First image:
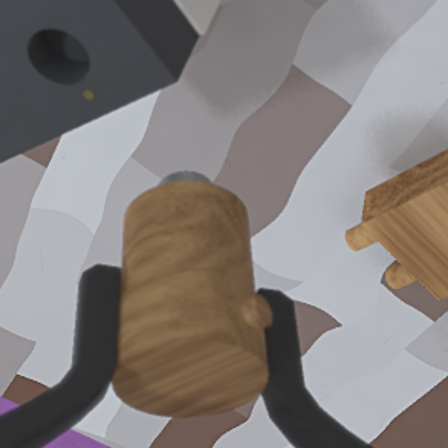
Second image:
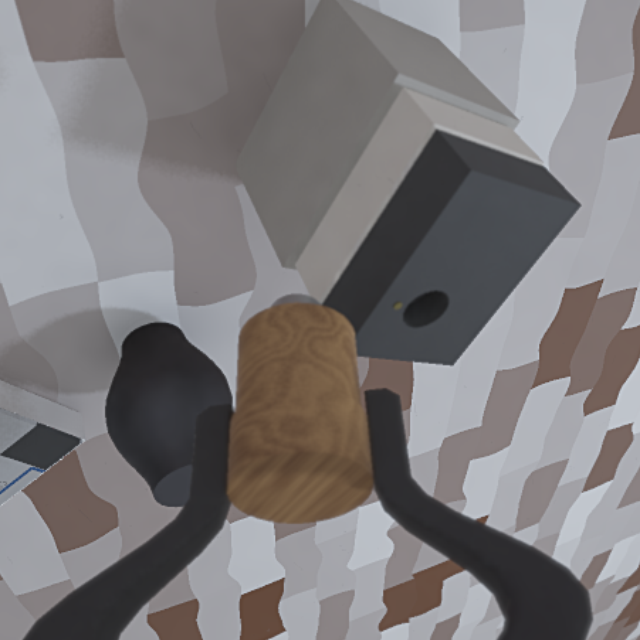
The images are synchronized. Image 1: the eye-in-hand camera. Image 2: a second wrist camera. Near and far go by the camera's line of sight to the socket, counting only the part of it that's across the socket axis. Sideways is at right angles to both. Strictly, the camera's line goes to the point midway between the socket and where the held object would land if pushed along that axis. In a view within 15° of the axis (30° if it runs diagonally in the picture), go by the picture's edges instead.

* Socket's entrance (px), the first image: (58,57)
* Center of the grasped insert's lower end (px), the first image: (185,189)
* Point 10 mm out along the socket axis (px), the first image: (35,89)
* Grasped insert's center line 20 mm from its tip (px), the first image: (187,276)
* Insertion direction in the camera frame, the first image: [0.21, -0.60, 0.77]
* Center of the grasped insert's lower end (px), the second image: (296,311)
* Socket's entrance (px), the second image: (426,309)
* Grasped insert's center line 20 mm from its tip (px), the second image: (298,392)
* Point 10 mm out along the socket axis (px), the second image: (445,340)
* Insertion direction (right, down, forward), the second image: [-0.37, -0.64, 0.68]
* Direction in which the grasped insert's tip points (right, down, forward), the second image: [-0.07, -0.70, 0.71]
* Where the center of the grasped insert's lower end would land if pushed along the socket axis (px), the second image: (293,305)
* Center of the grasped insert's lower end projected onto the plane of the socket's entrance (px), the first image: (187,183)
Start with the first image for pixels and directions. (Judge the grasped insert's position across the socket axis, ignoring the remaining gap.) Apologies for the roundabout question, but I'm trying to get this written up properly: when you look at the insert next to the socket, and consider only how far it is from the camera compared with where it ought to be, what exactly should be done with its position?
Move it closer to the camera
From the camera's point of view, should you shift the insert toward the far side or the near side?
The near side
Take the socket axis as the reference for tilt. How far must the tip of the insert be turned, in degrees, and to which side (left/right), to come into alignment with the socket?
17 degrees, right
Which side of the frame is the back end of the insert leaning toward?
Right
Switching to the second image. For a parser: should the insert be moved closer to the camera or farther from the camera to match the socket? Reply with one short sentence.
It should be moved farther from the camera.
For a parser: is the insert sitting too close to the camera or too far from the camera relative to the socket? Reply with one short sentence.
It is too close to the camera.
